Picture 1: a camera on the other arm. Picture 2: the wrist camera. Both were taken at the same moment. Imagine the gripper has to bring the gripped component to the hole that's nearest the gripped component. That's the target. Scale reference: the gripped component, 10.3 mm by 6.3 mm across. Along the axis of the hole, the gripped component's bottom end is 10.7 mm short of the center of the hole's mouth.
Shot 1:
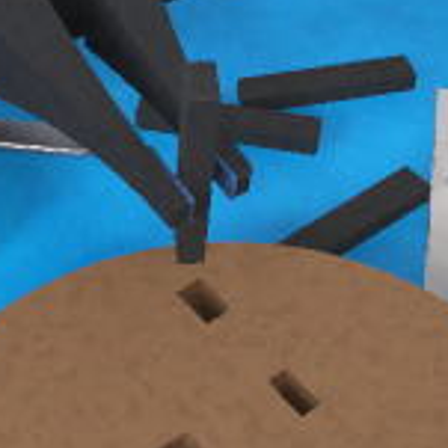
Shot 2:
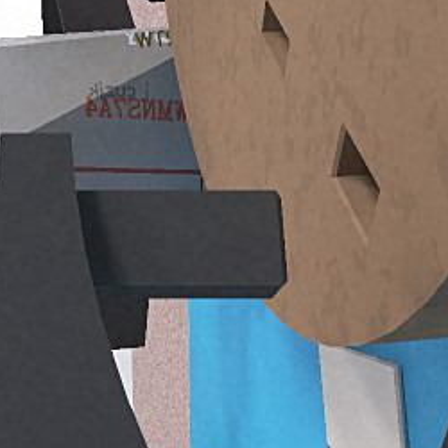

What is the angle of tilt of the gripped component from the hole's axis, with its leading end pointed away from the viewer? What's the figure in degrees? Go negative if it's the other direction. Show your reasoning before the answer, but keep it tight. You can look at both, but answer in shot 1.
If it were straight, the gripped component would be seen about 40° from end-on
It's seen about 35° from end-on
Its rear end leans 40 - 35 = 5° toward the viewer, so its leading end points away from the viewer
Final answer: 5
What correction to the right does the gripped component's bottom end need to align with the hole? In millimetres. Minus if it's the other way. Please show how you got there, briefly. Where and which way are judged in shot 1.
Leading end at (188, 246), hole at (204, 298)
Gap along the axis ≈ 10.7 mm
Pushed straight in, it lands at (188, 275)
Its miss has a component of 16.2 px to the left
Scale that way ≈ 4.24 px/mm
Offset = 16.2 / 4.24 = 3.8 mm
Final answer: 3.8
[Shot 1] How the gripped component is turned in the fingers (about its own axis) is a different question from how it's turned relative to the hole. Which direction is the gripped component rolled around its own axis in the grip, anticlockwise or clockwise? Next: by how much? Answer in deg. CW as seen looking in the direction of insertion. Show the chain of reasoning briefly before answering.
Across its leading end, its midline runs from (177, 247) to (199, 246)
Square in the fingers, that would run from (179, 251) to (197, 242)
So it's rolled about 28° clockwise
Final answer: Clockwise, 28 degrees
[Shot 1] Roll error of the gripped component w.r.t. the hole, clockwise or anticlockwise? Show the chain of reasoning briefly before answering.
Across its leading end, its midline runs from (177, 247) to (199, 246)
Matched to the hole, that would run from (179, 251) to (196, 241)
So it's rolled about 31° clockwise
Final answer: Clockwise
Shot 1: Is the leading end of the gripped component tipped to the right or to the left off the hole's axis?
Left
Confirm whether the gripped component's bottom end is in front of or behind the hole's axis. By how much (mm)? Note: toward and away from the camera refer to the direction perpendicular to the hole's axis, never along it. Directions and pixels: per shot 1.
Behind, 6.9 mm
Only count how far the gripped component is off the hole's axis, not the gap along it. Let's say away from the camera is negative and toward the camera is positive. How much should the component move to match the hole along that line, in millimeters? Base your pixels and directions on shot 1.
+6.9 mm
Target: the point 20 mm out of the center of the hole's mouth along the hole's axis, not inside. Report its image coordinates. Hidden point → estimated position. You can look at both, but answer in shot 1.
(205, 243)
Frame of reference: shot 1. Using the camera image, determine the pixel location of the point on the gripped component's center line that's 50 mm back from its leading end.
(200, 99)
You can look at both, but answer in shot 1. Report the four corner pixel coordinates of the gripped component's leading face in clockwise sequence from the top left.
(175, 231), (197, 230), (201, 262), (179, 263)
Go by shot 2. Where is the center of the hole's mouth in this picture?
(353, 183)
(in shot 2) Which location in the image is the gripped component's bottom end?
(279, 245)
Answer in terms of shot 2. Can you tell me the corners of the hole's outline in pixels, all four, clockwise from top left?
(342, 126), (378, 190), (365, 241), (332, 177)
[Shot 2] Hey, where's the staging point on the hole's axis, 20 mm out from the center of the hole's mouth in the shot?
(178, 197)
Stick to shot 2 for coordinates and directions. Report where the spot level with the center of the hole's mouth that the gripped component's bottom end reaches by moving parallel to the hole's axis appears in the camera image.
(376, 237)
